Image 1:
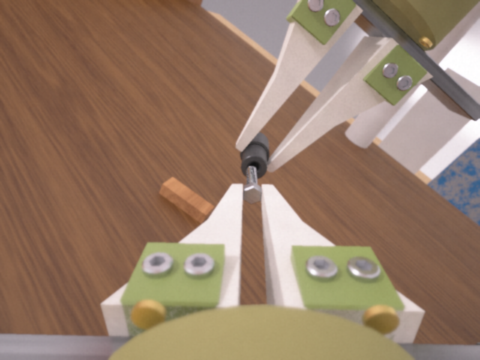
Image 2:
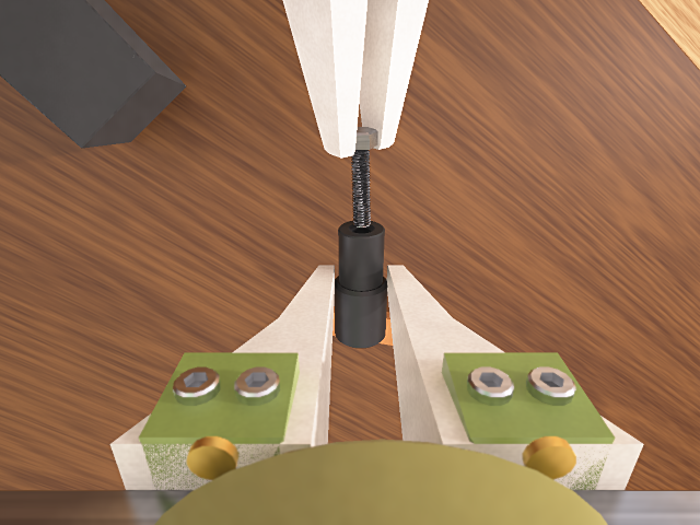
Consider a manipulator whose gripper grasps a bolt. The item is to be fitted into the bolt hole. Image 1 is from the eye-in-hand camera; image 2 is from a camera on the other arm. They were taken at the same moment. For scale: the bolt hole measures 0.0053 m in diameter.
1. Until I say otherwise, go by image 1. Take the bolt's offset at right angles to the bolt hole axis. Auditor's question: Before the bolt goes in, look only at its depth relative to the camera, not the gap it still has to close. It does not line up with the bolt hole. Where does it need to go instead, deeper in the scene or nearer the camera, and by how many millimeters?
Nearer the camera, 1 mm
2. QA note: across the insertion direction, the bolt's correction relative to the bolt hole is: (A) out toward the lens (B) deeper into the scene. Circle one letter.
A
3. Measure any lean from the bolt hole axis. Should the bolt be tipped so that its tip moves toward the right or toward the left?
Its tip should move toward the right.
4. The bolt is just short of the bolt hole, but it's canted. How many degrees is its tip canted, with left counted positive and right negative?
+2°
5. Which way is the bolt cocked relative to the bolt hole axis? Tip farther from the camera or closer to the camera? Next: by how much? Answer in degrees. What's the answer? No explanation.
0°
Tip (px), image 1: [251, 170]
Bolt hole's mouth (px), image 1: [254, 167]
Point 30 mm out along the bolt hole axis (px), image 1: [252, 197]
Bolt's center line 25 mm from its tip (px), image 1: [252, 194]
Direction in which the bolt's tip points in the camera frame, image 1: [0.02, -0.44, 0.90]
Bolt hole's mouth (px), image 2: [361, 228]
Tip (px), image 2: [361, 224]
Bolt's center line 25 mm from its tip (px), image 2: [359, 133]
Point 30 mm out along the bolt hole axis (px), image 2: [363, 114]
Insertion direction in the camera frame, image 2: [0.00, 0.88, 0.47]
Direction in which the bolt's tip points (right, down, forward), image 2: [0.03, 0.87, 0.49]
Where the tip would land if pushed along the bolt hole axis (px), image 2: [361, 225]
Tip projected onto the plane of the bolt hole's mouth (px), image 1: [251, 170]
